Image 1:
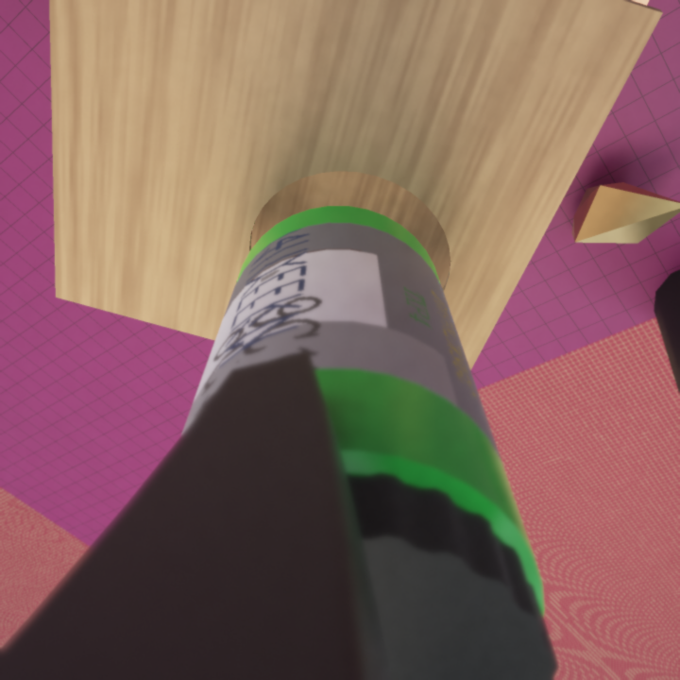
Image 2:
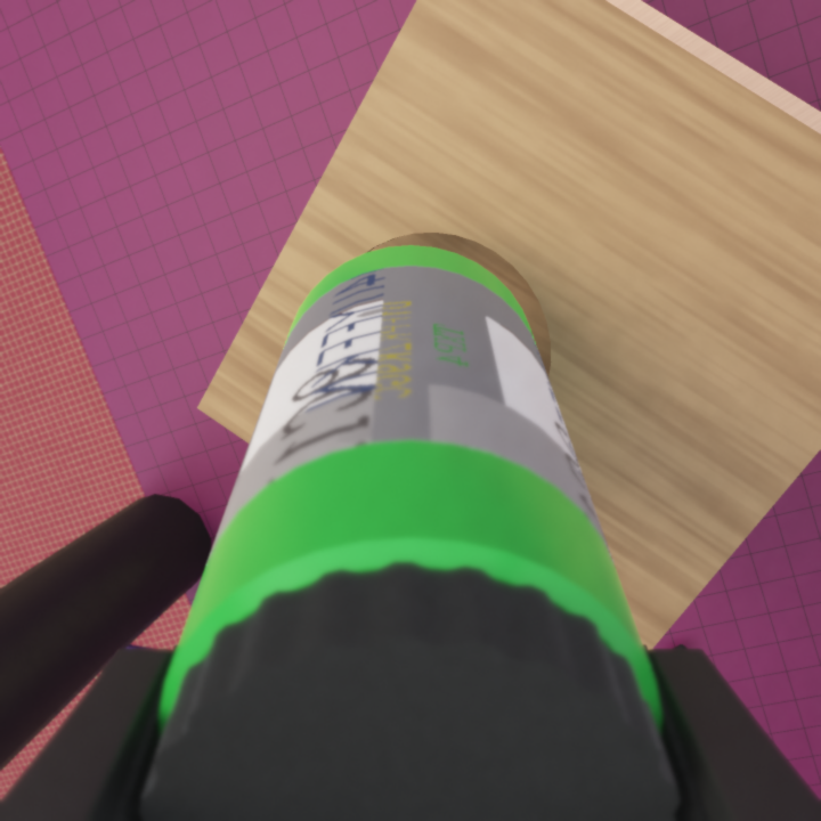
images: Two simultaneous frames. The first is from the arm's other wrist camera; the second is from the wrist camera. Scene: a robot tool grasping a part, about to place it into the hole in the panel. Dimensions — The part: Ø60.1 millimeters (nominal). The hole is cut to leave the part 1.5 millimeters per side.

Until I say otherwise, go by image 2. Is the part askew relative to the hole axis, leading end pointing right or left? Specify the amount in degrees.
13.4° left
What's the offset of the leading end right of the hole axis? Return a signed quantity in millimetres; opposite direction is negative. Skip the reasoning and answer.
-0.6
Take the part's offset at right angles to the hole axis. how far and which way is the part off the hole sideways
0.6 mm left
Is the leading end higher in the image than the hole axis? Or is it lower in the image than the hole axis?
Higher
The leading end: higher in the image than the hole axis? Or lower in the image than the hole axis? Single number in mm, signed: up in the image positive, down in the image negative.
+0.9
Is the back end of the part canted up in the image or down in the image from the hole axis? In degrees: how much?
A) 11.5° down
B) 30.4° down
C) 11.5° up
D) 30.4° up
A
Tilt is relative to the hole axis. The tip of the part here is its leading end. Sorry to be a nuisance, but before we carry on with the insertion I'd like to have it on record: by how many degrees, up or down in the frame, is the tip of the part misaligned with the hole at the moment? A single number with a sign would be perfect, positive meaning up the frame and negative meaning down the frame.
+11.5°
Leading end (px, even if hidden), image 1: x=338, y=304
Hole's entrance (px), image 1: x=348, y=262
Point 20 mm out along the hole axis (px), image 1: x=340, y=301
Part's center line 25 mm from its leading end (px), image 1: x=338, y=340
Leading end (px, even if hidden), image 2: x=410, y=364
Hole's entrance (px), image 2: x=430, y=354
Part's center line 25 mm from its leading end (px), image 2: x=410, y=408
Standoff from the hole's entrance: 20.1 mm
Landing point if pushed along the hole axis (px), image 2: x=428, y=350
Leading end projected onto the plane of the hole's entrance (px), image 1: x=346, y=264
